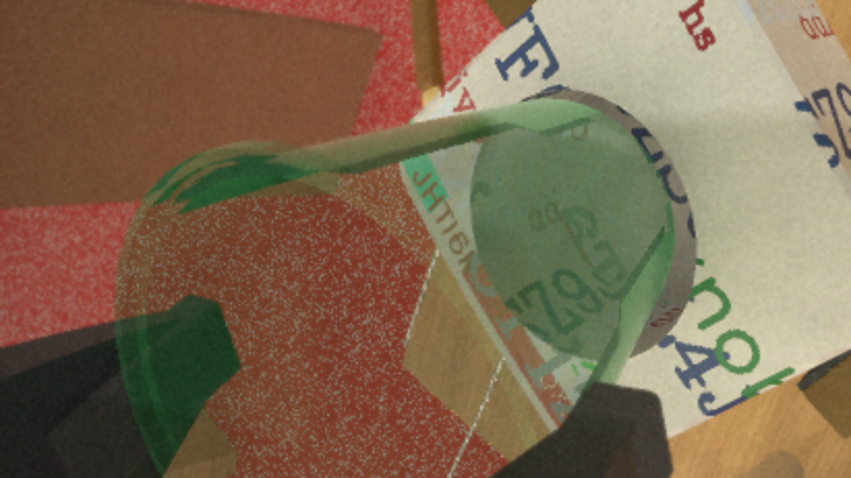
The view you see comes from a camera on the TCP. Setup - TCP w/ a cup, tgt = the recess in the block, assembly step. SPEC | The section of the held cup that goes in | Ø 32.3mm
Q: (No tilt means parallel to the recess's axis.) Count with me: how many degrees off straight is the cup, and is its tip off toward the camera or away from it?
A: 10 degrees, away from the camera.

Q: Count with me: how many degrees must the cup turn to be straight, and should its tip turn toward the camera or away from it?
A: 10 degrees, toward the camera.

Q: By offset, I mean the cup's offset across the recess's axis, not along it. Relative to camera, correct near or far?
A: Far

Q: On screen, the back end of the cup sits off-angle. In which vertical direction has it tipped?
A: Down

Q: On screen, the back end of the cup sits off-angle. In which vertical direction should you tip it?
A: Up
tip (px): [557, 224]
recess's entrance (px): [574, 230]
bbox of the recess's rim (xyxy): [470, 90, 696, 361]
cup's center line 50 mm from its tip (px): [328, 414]
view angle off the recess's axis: 39 degrees
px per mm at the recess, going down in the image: 7.6
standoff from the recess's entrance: 4.2 mm
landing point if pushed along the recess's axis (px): [575, 215]
